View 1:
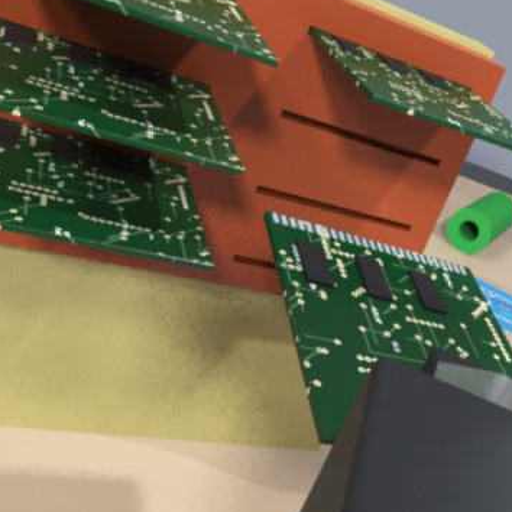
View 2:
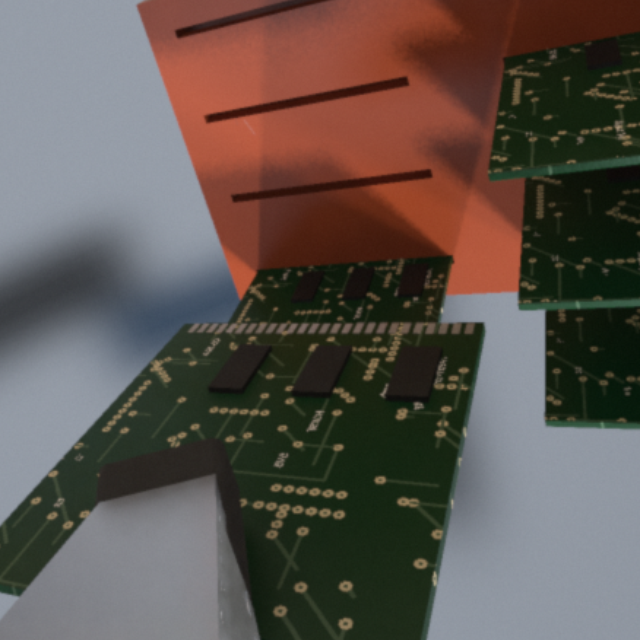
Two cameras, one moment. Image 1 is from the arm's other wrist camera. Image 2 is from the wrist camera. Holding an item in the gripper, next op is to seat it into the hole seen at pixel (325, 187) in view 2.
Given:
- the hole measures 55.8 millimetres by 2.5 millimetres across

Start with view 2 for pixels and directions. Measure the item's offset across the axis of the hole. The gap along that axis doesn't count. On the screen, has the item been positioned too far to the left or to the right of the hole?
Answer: It has been positioned too far to the right.

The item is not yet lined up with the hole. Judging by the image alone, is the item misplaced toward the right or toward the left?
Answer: Toward the right

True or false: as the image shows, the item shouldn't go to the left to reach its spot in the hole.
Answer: False

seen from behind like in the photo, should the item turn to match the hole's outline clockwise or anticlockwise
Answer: anticlockwise

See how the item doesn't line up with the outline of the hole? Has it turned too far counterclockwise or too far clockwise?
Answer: clockwise

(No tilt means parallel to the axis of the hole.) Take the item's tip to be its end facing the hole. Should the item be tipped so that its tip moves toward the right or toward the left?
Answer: Its tip should move toward the left.

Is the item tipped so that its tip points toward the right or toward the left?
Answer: Its tip points toward the right.

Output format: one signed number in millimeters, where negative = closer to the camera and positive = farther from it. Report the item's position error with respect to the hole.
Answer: -14.8

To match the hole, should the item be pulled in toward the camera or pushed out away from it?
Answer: Pushed out

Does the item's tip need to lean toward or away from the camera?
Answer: It needs to lean toward the camera.

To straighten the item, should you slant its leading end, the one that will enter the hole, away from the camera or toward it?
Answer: toward
